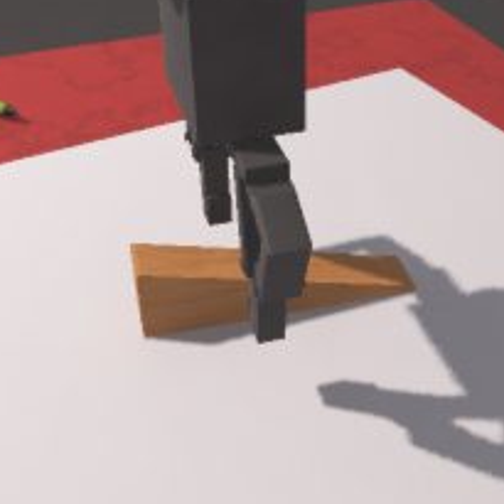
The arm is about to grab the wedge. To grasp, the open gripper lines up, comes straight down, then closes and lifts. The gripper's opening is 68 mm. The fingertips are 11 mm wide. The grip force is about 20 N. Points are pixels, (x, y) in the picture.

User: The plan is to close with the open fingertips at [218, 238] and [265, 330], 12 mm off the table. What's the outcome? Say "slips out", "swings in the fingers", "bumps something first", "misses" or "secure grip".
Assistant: secure grip
